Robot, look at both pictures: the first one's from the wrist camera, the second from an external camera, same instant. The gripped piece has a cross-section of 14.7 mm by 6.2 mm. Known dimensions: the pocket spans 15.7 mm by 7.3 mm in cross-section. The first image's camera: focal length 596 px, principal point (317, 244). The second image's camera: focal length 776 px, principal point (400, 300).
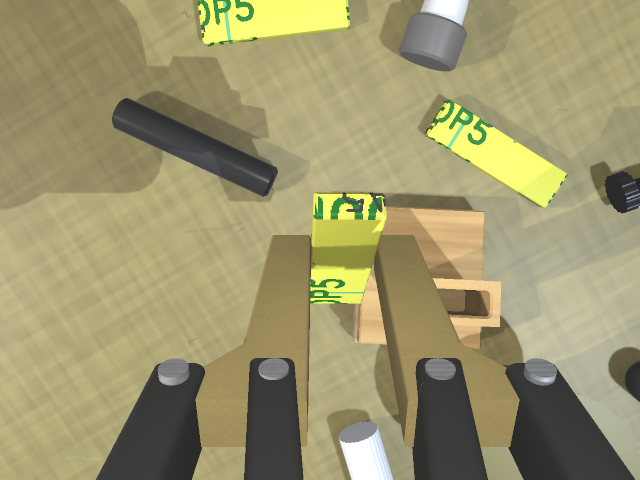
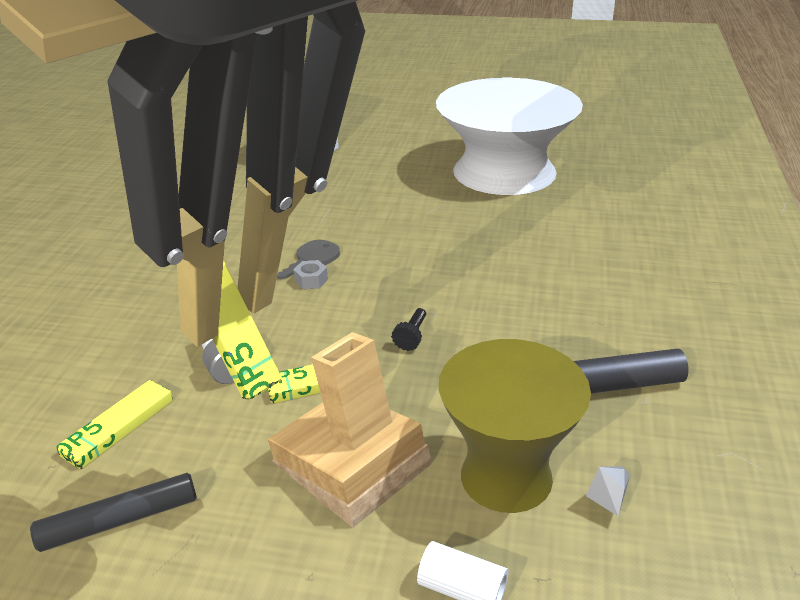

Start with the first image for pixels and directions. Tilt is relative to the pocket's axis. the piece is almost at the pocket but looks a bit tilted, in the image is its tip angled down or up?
its tip is angled down.
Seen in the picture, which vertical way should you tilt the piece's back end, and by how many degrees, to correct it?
Down, 21.7°
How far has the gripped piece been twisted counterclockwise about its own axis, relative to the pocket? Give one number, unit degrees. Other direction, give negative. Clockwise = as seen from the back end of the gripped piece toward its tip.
2.9
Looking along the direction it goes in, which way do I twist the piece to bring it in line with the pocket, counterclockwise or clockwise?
Twist it 2.9° clockwise.
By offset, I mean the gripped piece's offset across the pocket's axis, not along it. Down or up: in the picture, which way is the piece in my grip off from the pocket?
up
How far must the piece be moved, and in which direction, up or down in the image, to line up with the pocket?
2 mm down
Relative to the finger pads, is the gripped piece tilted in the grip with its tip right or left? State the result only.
Left
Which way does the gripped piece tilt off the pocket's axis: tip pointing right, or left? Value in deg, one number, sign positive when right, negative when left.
-1.3
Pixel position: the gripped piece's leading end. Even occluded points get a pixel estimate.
(334, 294)
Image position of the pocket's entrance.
(463, 302)
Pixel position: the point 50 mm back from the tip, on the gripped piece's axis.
(349, 207)
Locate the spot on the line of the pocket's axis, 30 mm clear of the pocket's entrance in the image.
(495, 306)
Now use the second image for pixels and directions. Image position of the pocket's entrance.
(342, 348)
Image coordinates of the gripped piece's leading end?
(263, 390)
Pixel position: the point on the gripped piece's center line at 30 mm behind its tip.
(225, 314)
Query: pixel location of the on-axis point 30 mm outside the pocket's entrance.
(325, 278)
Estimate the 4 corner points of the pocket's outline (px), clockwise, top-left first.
(321, 355), (351, 337), (363, 341), (333, 360)
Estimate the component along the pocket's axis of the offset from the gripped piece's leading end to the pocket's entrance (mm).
2 mm
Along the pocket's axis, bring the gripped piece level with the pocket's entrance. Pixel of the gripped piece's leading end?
(265, 395)
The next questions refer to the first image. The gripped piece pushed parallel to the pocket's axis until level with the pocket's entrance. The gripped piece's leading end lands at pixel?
(334, 293)
